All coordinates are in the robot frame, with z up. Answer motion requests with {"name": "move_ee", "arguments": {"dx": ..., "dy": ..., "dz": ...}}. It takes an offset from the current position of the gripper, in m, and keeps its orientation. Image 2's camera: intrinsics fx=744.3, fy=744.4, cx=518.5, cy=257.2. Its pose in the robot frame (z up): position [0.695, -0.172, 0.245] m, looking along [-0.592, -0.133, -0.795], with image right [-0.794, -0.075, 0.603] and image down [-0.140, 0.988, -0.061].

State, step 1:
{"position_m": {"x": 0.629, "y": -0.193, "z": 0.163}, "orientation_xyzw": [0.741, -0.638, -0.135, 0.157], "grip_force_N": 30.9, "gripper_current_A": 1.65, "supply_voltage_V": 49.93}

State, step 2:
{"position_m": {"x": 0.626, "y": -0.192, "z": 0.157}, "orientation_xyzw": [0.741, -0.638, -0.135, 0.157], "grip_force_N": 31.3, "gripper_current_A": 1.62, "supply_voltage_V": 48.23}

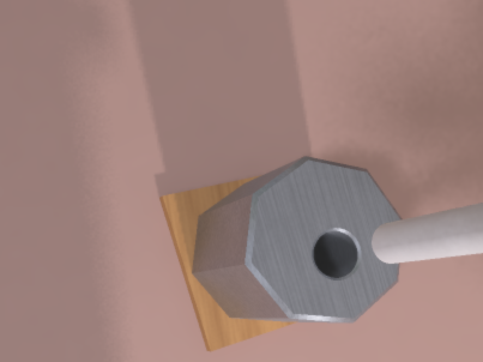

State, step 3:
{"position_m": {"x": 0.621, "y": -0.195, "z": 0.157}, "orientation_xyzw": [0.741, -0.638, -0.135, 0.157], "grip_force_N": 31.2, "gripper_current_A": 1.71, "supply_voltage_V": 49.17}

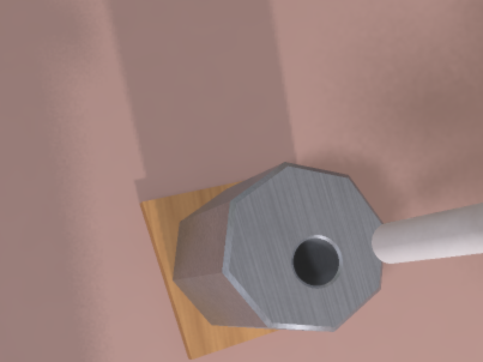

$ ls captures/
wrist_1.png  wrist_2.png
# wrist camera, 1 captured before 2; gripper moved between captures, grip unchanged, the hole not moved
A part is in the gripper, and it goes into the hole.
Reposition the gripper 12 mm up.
{"name": "move_ee", "arguments": {"dx": 0.000, "dy": 0.000, "dz": 0.012}}
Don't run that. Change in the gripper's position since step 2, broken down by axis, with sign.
{"x": -0.005, "y": -0.003, "z": 0.000}
